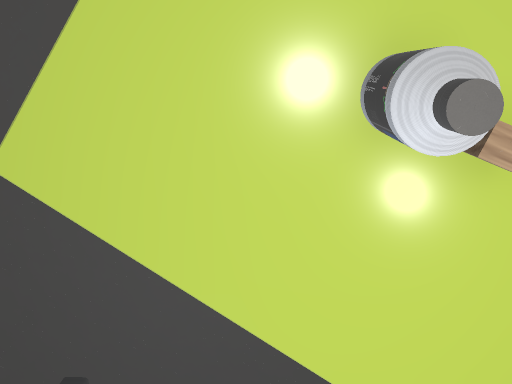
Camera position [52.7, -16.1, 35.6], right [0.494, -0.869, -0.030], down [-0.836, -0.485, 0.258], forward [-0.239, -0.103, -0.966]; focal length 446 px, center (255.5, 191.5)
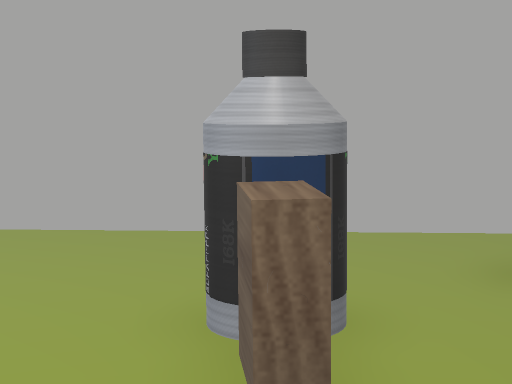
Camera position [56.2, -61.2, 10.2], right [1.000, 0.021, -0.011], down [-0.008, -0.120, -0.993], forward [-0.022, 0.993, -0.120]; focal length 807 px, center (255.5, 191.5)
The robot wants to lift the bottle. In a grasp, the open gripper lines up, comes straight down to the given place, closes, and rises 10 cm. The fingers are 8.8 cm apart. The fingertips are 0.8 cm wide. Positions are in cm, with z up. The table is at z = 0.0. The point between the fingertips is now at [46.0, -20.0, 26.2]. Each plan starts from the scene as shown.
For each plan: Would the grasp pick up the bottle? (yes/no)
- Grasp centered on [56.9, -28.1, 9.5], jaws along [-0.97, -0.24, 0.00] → no
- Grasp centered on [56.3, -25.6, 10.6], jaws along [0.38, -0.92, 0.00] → yes
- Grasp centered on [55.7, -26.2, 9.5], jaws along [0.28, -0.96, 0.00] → yes
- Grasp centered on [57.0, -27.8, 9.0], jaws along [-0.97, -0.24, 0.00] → no
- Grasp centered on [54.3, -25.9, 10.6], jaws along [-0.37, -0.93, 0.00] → no
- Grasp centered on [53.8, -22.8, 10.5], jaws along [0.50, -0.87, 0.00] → no
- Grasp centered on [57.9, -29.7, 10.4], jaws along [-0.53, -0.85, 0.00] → no
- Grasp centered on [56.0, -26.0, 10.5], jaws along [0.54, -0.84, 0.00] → yes
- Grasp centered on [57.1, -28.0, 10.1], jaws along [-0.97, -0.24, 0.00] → no
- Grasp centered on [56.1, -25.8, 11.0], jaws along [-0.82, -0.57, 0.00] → yes
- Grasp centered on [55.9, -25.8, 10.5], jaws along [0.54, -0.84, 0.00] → yes
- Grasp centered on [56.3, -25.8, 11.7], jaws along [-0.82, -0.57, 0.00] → yes
